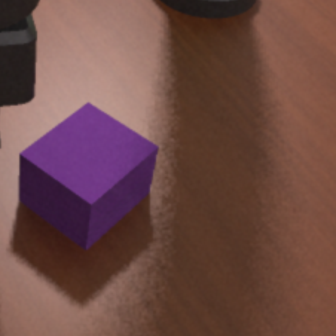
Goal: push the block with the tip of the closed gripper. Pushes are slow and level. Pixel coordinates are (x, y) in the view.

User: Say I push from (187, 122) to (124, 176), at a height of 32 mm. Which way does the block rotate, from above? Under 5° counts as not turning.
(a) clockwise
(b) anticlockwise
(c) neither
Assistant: a
